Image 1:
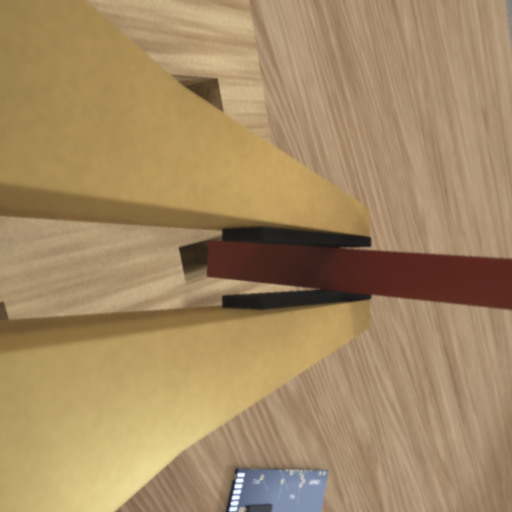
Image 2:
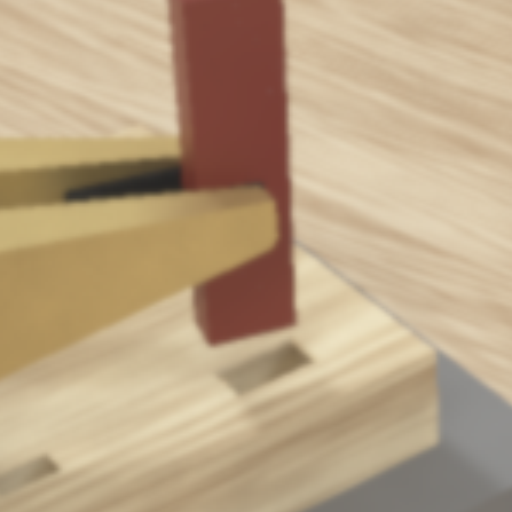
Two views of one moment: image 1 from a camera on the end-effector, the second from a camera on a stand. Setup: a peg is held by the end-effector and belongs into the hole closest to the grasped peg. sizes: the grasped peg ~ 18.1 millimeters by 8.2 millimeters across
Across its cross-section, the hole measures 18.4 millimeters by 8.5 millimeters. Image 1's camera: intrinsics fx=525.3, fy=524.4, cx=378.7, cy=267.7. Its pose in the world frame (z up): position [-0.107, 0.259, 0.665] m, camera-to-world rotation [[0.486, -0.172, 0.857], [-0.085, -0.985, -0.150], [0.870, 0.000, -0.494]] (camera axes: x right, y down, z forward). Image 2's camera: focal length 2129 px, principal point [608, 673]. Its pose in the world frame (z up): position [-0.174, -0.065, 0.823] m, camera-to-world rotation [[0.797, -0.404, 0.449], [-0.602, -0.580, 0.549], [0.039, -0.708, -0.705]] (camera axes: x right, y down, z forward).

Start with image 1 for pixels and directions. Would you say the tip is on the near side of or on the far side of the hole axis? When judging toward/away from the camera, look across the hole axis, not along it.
Near side
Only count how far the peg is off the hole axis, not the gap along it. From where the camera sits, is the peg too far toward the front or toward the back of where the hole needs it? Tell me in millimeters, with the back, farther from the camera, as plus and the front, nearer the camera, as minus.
-4 mm
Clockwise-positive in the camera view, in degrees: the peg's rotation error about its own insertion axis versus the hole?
14°
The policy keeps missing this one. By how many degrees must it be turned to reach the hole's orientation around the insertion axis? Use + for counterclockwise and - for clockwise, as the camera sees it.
14°
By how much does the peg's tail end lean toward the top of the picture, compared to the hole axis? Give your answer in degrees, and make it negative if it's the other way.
-4
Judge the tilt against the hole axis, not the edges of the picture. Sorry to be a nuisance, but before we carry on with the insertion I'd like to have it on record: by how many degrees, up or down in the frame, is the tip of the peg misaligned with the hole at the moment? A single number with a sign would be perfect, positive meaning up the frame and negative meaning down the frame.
+4°
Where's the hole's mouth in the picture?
[212, 256]
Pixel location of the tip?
[234, 259]
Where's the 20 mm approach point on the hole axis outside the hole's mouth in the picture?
[273, 255]
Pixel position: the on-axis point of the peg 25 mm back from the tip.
[320, 266]
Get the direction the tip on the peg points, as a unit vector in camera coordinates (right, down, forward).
[-0.87, -0.07, 0.49]
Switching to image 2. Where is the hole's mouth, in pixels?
[265, 366]
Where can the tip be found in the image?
[246, 326]
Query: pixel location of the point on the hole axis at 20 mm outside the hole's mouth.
[258, 282]
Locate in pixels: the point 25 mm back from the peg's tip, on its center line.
[239, 221]
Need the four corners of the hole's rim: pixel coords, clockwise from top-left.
[215, 373], [291, 339], [315, 359], [239, 394]
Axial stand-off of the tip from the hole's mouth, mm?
11 mm
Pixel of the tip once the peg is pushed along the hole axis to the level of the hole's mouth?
[250, 373]
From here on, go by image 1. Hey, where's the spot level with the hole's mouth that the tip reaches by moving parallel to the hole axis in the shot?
[201, 259]
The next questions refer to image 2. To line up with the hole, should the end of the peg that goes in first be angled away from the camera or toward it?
toward
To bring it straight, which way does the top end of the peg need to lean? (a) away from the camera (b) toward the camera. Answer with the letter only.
a
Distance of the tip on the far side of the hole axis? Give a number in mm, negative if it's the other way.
-2
